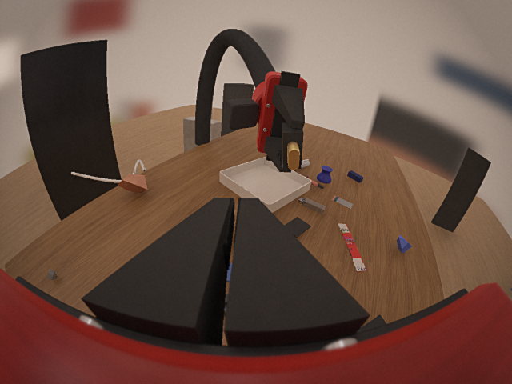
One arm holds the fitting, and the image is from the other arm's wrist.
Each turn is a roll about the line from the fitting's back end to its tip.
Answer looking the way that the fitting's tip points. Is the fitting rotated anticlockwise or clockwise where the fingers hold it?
clockwise
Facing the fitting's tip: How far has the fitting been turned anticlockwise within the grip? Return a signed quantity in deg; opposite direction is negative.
11
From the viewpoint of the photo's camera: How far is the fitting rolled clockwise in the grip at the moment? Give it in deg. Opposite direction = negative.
-11
